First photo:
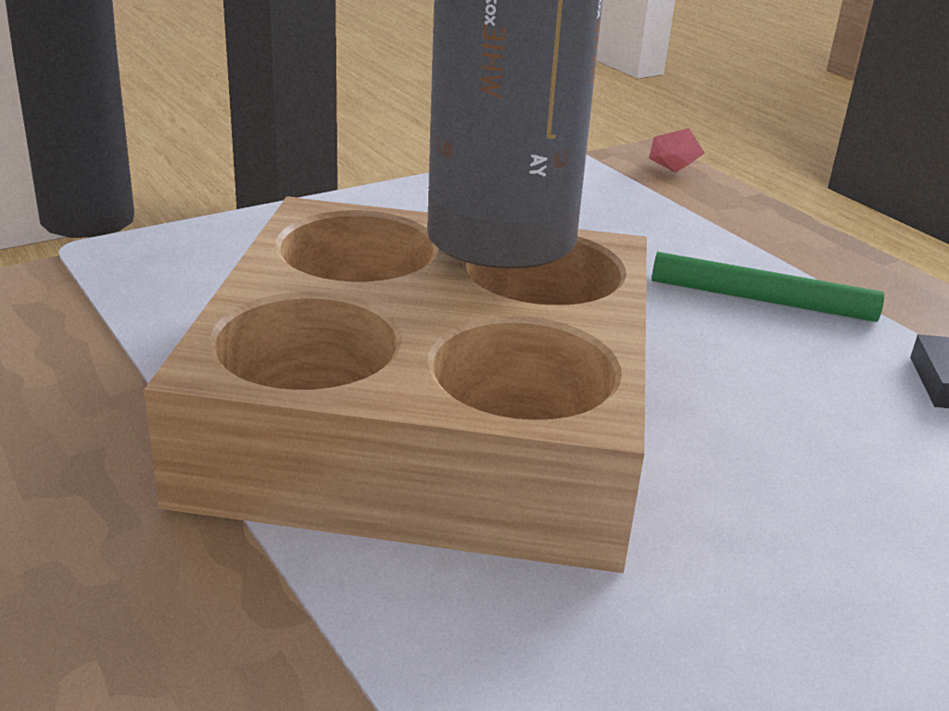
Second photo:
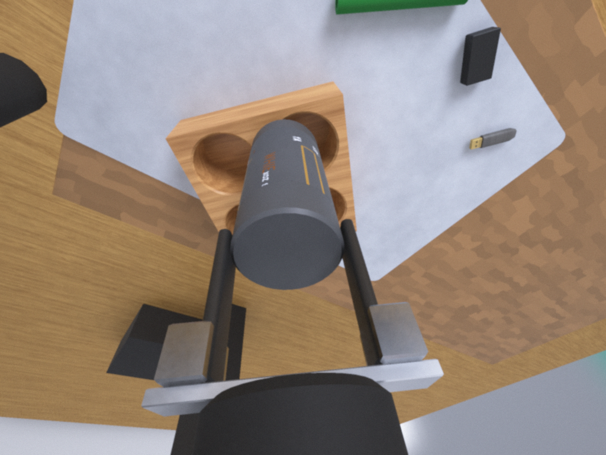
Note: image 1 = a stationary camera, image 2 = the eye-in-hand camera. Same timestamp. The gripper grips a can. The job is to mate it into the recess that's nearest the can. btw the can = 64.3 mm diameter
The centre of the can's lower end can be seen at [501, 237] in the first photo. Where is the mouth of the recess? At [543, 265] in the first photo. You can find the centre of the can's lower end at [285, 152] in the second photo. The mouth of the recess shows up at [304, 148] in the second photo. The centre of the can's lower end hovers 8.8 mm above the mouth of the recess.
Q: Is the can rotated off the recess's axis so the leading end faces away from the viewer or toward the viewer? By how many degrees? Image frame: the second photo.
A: 1° away

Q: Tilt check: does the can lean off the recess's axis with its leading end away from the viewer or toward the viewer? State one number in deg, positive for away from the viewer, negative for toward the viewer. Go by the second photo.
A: 1

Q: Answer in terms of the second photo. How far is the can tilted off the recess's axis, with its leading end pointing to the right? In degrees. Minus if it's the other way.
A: 1

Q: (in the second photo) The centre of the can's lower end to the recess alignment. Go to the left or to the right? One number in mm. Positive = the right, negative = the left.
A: 19.6

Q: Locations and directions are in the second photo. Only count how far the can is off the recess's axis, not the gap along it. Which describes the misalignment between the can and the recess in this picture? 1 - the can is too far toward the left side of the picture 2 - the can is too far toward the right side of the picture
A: 1
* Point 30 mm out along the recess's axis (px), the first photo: [550, 200]
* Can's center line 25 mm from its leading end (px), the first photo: [505, 183]
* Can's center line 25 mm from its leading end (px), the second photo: [285, 164]
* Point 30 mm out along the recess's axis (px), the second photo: [307, 161]
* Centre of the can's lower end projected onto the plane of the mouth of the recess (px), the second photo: [284, 149]
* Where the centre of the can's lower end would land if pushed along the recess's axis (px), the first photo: [500, 256]
